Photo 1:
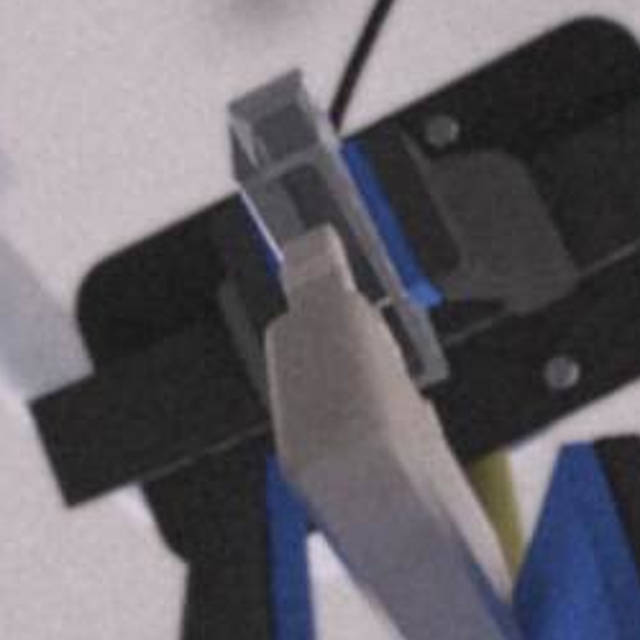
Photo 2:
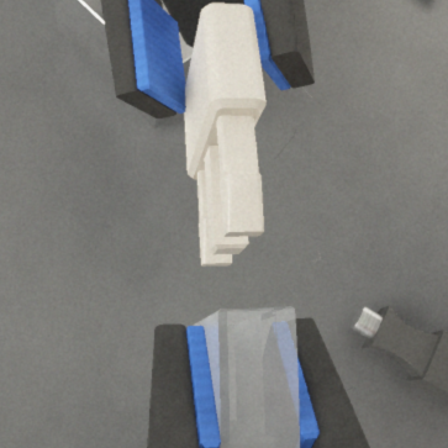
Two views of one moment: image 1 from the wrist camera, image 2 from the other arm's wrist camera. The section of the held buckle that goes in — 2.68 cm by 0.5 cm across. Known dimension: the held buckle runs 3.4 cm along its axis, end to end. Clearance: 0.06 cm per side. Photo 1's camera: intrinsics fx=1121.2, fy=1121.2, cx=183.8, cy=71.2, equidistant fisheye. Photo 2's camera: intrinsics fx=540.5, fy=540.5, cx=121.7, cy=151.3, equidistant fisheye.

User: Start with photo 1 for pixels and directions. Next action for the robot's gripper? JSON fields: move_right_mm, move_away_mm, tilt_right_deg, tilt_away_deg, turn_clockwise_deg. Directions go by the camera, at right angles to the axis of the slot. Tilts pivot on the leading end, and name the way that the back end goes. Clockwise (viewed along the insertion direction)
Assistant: {"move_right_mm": -0.1, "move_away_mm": 0.0, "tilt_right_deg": 0, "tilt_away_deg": 0, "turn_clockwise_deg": 0}
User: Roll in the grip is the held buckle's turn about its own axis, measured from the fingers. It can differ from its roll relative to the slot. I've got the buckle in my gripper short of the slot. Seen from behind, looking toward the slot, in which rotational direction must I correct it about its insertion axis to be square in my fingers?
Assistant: Clockwise
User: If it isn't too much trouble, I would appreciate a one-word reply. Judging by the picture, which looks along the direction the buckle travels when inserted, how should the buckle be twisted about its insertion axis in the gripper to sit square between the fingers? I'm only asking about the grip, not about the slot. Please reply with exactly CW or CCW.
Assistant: CW
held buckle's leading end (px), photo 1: (361, 336)
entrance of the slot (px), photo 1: (347, 284)
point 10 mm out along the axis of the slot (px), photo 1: (361, 336)
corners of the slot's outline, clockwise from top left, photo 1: (255, 186), (313, 157), (429, 371), (377, 396)
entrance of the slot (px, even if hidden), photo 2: (231, 319)
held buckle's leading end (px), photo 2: (228, 251)
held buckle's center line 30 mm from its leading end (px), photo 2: (215, 75)
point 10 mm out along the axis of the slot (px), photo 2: (228, 252)
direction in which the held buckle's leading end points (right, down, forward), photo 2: [0.00, 0.92, -0.38]
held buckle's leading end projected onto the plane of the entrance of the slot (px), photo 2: (231, 319)
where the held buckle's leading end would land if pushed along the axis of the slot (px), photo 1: (348, 284)
